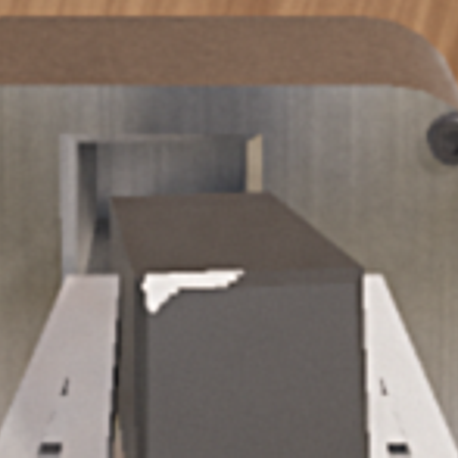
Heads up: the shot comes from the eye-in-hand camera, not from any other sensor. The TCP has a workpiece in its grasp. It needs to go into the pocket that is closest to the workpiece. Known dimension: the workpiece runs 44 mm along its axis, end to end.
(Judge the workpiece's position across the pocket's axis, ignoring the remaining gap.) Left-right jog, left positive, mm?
3.3 mm

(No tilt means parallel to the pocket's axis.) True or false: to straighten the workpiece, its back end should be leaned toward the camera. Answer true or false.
false

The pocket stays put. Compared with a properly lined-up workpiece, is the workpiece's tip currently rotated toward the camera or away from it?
The tip is rotated 17° away from the camera.

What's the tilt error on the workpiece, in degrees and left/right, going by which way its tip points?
6° left

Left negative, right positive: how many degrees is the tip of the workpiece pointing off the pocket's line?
-6°

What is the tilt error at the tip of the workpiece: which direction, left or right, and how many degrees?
Left, 6°
